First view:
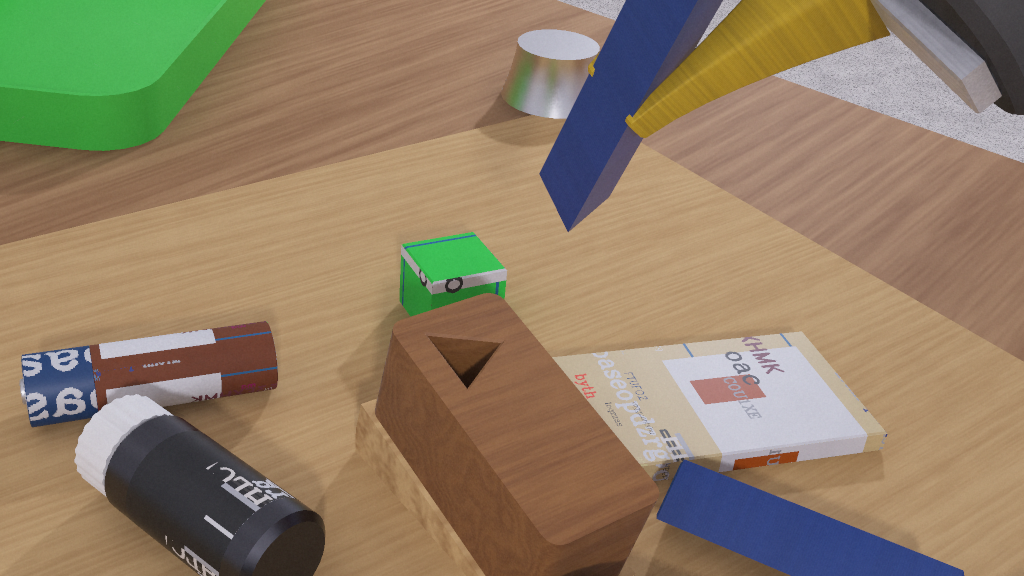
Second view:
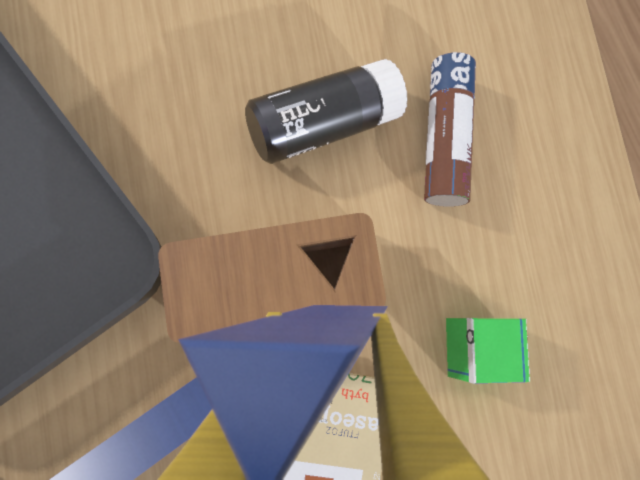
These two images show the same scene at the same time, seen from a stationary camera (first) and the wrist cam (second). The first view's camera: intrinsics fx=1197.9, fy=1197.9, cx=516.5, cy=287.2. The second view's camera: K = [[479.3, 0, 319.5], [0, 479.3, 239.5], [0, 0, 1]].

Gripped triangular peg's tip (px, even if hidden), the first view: (571, 202)
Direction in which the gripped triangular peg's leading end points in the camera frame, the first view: [-0.32, 0.59, 0.75]
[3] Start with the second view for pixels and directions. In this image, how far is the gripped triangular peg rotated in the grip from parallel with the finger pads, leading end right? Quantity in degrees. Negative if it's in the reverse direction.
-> 9.1
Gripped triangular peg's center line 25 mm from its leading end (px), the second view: (337, 338)
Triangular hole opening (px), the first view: (465, 353)
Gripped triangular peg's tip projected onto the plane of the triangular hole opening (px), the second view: (343, 319)
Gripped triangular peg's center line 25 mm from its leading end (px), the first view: (609, 133)
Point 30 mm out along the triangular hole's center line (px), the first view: (489, 271)
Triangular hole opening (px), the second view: (329, 257)
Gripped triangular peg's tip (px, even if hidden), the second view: (351, 326)
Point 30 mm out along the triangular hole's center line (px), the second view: (330, 248)
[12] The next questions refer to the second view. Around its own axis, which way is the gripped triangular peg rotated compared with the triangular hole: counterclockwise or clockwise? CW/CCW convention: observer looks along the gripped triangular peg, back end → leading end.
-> Clockwise
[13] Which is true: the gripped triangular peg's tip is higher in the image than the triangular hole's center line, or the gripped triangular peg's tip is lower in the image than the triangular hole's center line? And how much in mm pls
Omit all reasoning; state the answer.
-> 21.4 mm lower
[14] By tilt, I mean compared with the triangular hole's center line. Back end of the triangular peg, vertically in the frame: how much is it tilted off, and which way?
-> 1.8°, down
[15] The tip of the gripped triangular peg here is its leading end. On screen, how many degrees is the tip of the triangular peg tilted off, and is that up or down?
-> 1.8°, up
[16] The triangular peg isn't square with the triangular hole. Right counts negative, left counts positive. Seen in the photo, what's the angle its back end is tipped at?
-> 9.5°
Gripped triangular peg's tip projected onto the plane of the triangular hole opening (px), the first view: (529, 326)
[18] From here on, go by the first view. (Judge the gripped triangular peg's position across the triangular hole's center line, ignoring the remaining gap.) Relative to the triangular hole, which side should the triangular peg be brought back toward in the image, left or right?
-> Left
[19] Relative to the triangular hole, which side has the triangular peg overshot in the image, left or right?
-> Right
